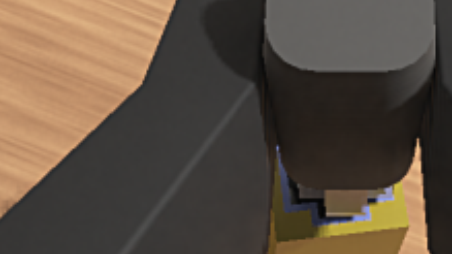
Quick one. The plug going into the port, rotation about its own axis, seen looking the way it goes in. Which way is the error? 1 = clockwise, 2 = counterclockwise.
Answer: 1
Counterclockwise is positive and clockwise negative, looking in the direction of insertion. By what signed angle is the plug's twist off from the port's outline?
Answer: -8°
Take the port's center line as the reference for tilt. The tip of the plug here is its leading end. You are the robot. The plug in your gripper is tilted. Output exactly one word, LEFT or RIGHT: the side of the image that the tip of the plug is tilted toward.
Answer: RIGHT
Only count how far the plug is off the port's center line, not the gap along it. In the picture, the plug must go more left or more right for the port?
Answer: More left
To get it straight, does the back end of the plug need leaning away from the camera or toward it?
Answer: Away from the camera
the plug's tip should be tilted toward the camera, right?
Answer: yes
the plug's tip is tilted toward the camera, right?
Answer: no
